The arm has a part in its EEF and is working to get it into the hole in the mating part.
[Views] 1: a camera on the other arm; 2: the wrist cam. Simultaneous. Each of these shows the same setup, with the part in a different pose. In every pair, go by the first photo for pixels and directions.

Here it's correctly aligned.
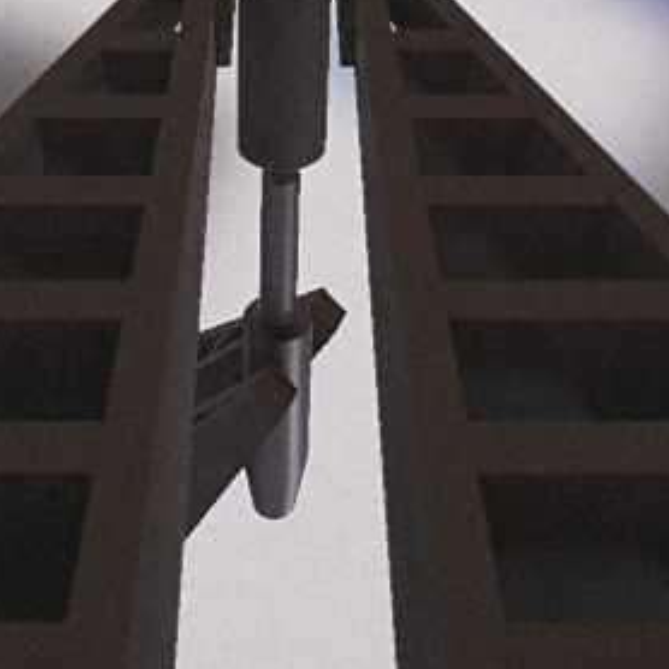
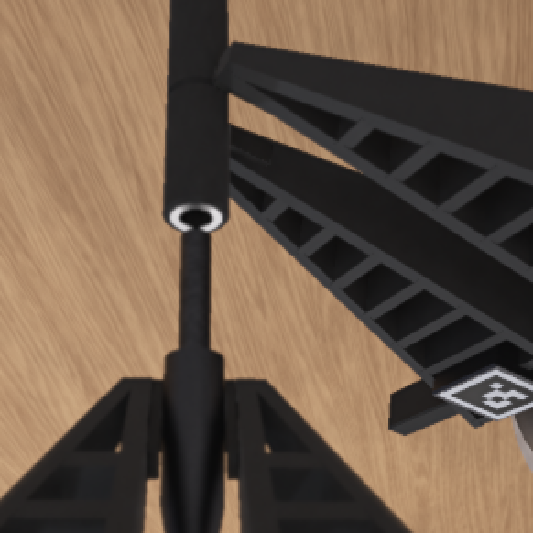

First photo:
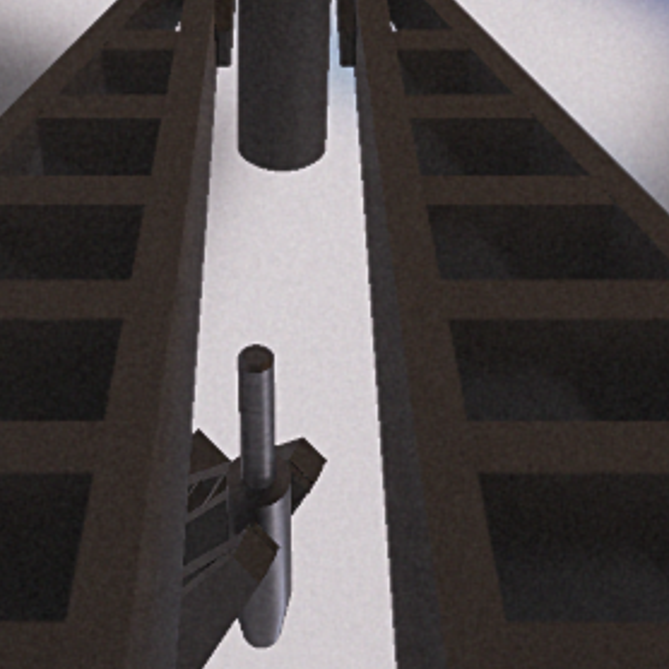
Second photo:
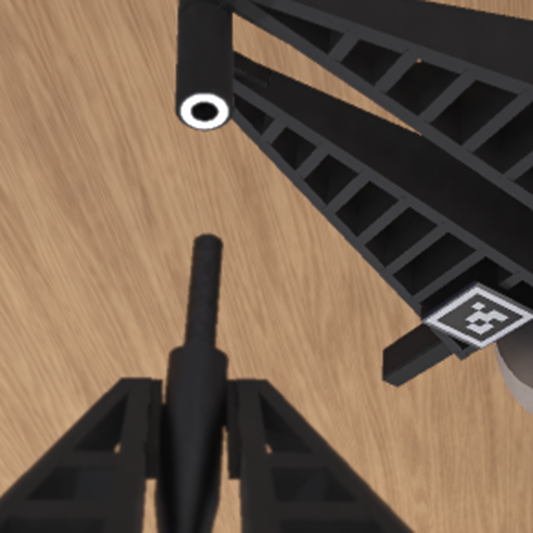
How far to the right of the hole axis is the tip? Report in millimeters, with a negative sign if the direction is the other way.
-2.3
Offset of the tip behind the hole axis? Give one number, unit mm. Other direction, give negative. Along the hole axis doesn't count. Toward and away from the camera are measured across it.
0.4
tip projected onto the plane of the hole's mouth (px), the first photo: (258, 146)

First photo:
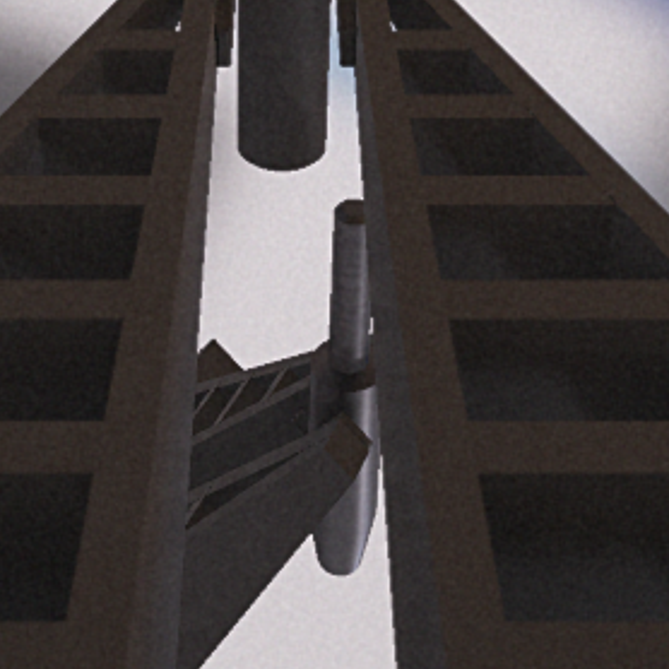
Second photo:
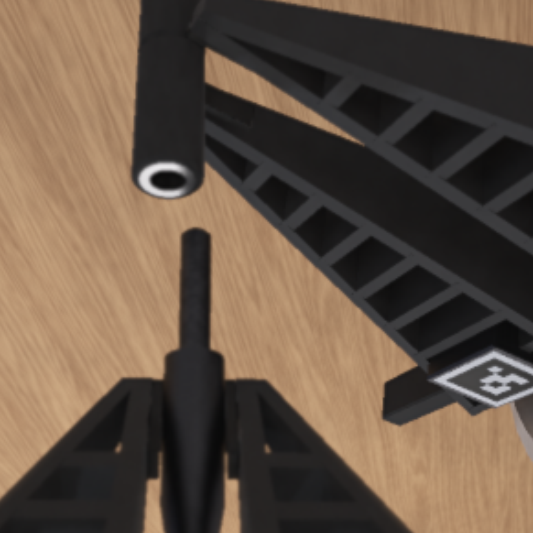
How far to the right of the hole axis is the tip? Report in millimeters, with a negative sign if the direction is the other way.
7.3
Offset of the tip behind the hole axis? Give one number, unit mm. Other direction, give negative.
-6.9
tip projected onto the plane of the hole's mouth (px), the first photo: (355, 192)

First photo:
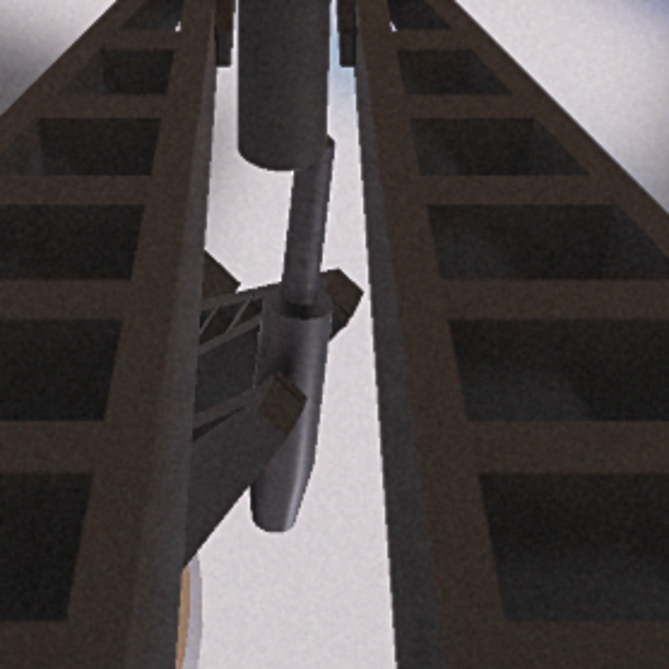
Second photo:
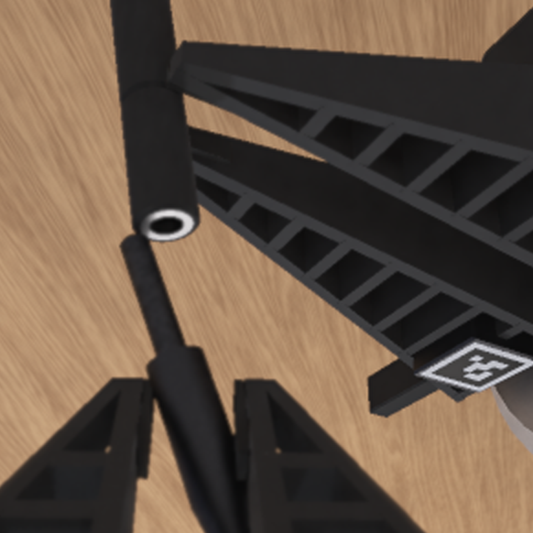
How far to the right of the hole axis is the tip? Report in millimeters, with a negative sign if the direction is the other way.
3.6
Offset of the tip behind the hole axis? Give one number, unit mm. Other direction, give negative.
3.3
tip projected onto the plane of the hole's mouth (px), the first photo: (317, 132)
